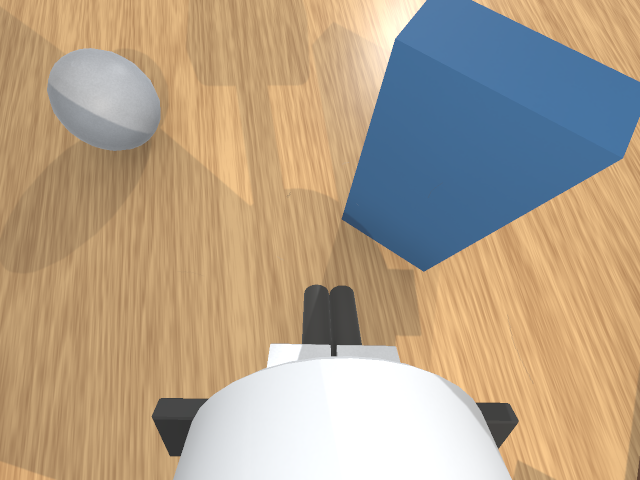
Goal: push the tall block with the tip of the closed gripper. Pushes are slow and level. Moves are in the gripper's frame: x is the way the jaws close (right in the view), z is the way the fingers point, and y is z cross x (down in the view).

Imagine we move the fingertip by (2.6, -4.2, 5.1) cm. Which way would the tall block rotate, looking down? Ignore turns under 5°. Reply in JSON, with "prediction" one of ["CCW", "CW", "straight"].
{"prediction": "CW"}
